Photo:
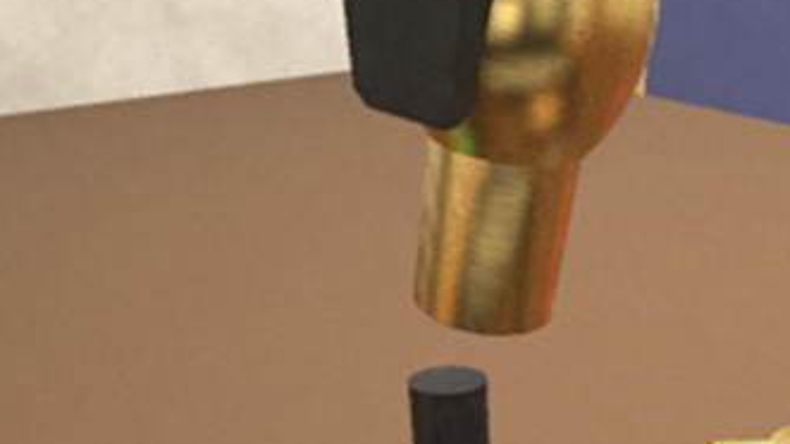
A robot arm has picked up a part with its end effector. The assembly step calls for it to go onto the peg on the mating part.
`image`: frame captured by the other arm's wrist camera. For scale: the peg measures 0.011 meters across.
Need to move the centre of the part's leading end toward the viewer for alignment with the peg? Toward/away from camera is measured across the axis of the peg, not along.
no
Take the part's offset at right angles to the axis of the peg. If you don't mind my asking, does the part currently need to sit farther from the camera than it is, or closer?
farther
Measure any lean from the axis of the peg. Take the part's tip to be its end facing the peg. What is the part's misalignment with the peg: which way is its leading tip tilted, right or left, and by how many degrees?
Left, 10 degrees
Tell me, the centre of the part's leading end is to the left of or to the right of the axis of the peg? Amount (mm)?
5 mm right
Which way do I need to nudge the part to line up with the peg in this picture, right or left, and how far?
Left, 5 mm
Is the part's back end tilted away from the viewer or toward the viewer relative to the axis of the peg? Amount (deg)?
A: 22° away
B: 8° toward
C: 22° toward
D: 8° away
B
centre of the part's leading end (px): (483, 305)
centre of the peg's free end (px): (447, 379)
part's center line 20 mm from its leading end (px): (505, 147)
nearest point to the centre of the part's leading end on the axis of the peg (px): (442, 298)
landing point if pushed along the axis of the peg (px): (486, 387)
